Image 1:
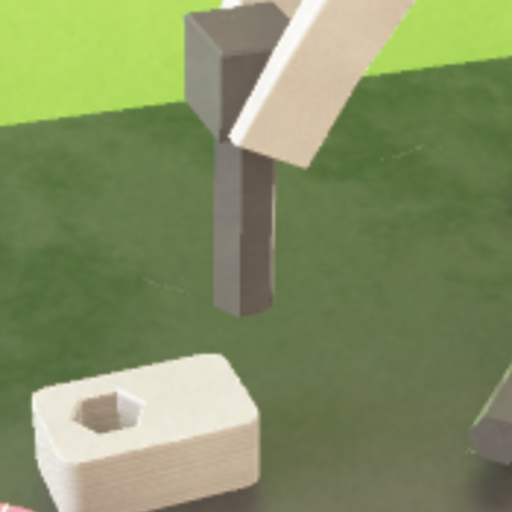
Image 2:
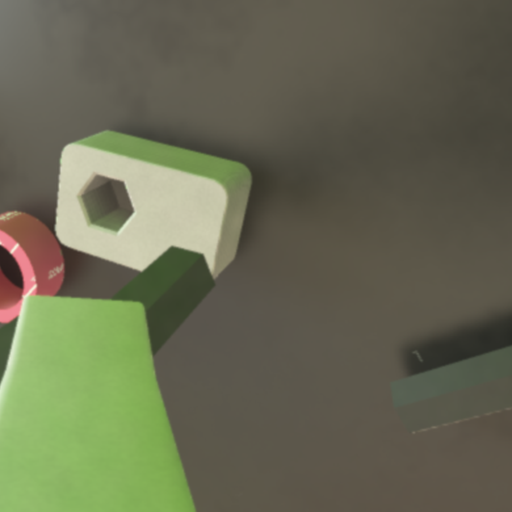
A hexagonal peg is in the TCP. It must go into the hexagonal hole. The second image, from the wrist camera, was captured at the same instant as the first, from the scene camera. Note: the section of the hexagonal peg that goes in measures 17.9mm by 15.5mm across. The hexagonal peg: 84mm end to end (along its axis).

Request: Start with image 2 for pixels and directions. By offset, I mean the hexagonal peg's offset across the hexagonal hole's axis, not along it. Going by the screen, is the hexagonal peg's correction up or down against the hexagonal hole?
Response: The correction is up on the screen.
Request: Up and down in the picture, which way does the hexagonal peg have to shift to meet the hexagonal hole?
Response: Up
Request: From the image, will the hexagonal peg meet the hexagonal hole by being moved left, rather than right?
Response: Yes
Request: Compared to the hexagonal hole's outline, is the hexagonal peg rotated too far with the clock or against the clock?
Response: against
